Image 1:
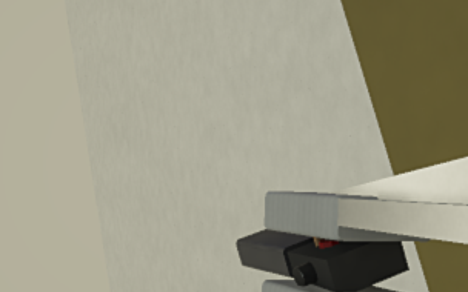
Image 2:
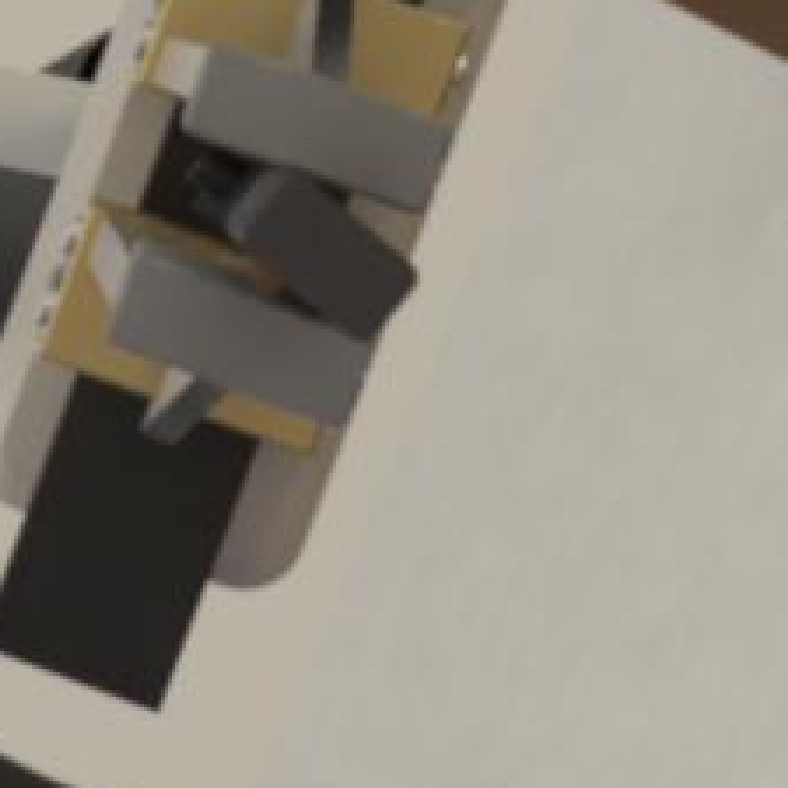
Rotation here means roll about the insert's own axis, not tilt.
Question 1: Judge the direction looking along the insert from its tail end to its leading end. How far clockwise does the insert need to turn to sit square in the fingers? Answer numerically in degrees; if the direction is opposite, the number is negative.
20

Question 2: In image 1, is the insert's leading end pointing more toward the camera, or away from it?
Away
